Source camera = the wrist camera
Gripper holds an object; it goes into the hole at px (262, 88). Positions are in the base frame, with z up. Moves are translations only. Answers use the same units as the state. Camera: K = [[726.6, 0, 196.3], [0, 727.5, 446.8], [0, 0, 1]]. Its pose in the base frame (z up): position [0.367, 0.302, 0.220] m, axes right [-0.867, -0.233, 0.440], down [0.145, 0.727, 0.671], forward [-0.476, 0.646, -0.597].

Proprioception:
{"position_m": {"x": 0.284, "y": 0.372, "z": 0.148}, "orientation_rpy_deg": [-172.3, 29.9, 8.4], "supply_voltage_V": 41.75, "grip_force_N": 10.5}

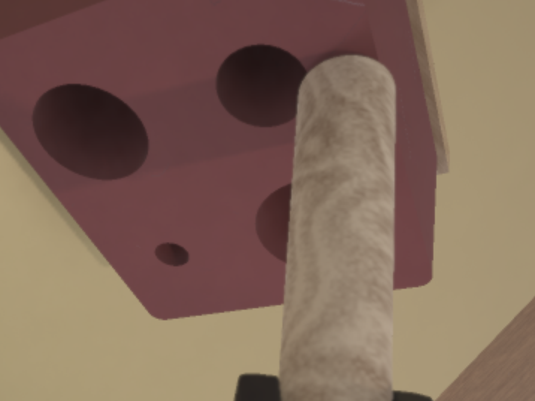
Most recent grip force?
10.5 N
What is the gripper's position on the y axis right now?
0.372 m
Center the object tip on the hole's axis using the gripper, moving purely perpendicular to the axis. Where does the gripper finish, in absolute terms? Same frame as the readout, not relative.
{"x": 0.297, "y": 0.376, "z": 0.138}
